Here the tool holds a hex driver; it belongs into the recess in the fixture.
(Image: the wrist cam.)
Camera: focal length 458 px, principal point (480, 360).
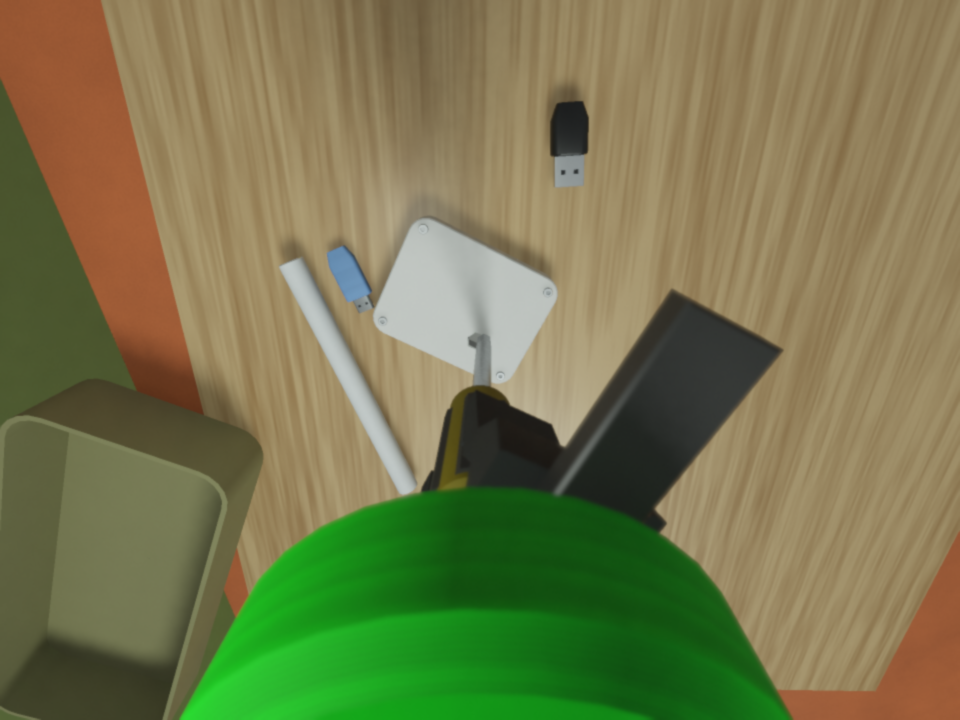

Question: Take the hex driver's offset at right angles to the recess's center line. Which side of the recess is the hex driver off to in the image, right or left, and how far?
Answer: Right, 3.9 mm
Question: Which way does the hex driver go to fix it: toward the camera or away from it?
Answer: Away from the camera, 0.9 mm.
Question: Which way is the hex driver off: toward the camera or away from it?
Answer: Toward the camera, 0.9 mm.
